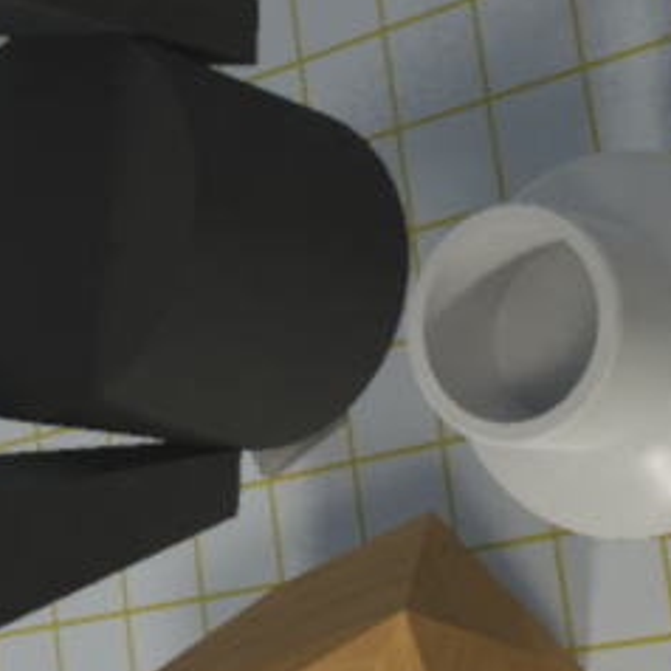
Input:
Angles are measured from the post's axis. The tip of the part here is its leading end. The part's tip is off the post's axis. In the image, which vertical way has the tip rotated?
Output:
Down
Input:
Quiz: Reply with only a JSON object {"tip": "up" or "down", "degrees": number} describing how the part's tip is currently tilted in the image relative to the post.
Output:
{"tip": "down", "degrees": 3}
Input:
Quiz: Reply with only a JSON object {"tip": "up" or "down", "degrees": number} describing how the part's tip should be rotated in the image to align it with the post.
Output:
{"tip": "up", "degrees": 3}
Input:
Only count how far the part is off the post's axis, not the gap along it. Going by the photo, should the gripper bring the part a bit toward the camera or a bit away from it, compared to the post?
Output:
A bit toward the camera, 5 mm.
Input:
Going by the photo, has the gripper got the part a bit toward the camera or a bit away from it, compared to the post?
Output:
A bit away from the camera, 5 mm.
